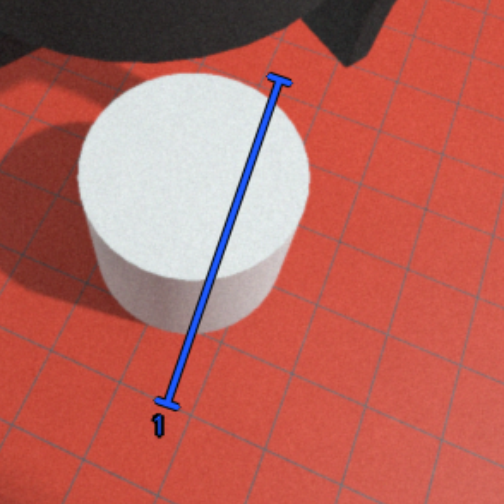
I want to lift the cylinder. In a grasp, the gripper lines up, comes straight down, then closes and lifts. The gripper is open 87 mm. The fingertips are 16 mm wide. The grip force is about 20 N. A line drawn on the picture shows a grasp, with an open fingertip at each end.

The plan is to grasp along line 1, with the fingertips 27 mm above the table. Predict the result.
It's held firmly, and lifts cleanly.
